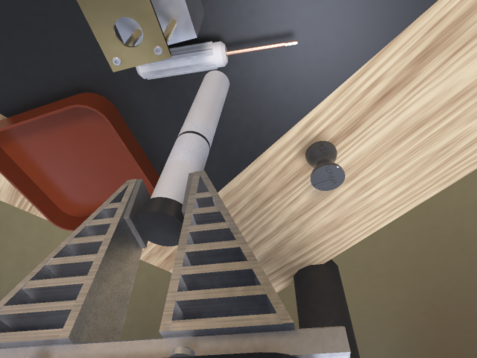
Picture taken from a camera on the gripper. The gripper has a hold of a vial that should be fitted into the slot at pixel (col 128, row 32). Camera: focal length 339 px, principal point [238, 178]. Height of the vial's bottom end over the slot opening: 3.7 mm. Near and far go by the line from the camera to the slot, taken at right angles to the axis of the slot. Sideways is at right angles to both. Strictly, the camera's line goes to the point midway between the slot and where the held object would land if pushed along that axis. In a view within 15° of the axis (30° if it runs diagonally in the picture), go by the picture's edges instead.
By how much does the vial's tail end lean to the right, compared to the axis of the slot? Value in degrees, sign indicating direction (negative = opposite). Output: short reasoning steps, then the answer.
Tip at [216, 82]
50 mm back along its center line: [198, 130]
If it were straight, that would be at [209, 129]
The difference has a component of 9.0 px to the left
At about 2.15 px/mm, that's 9.0 / 2.15 = 4.2 mm
Its tail end leans asin(4.2 / 50) = 5° that way, so its tip points to the right
=> -5
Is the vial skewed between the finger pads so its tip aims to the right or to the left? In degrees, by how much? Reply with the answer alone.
6° right
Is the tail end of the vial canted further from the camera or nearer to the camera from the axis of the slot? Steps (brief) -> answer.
If it were straight, the vial would be seen about 25° from end-on
It's seen about 28° from end-on
Its tail end leans 28 - 25 = 3° further from the camera, so its tip points nearer to the camera
=> further
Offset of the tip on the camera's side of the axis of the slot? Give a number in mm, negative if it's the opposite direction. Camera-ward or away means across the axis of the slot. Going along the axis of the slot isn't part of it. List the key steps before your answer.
Tip at [216, 82], slot at [128, 32]
Gap along the axis ≈ 3.7 mm
Pushed straight in, it lands at [217, 79]
Its miss has a component of 1.7 px further from the camera
Scale that way ≈ 1.69 px/mm
Offset = 1.7 / 1.69 = 1.0 mm
=> -1.0
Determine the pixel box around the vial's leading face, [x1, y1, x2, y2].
[205, 71, 228, 93]
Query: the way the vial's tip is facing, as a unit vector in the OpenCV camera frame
[0.12, -0.66, 0.74]
